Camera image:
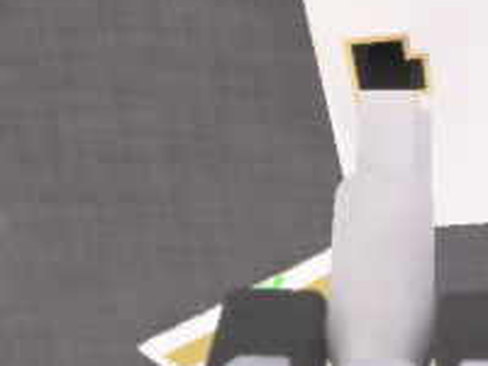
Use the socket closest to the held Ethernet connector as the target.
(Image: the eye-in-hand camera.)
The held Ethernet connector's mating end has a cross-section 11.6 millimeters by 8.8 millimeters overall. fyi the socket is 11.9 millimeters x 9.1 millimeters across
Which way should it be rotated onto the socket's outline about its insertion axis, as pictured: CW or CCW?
CCW

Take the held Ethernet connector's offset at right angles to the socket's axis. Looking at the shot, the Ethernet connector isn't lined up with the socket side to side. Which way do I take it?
Left

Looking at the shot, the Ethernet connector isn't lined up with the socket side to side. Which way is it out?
Right

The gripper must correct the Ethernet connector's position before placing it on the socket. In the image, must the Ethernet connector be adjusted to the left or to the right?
To the left
